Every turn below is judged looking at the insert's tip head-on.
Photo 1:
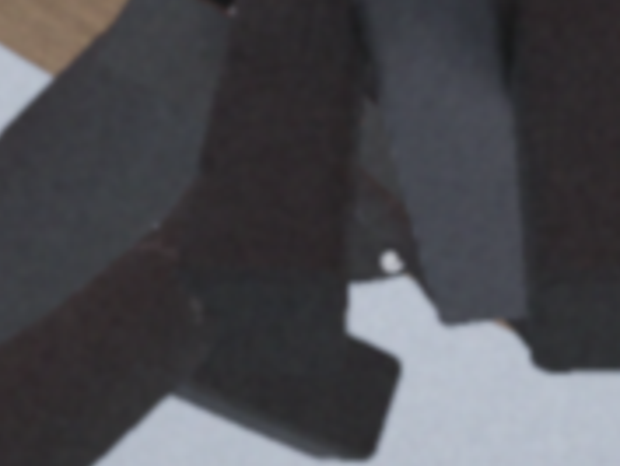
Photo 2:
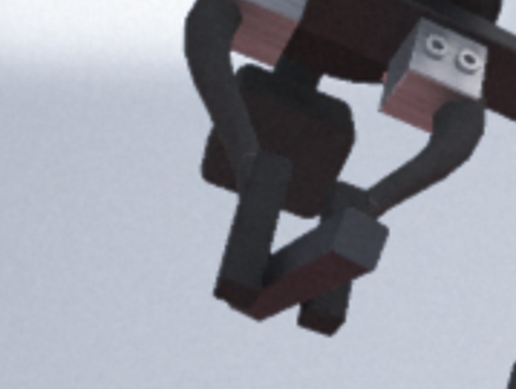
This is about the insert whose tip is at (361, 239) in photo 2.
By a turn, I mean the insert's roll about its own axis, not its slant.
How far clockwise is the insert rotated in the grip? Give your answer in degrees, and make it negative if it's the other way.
6

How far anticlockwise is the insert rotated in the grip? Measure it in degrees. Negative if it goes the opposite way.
-6
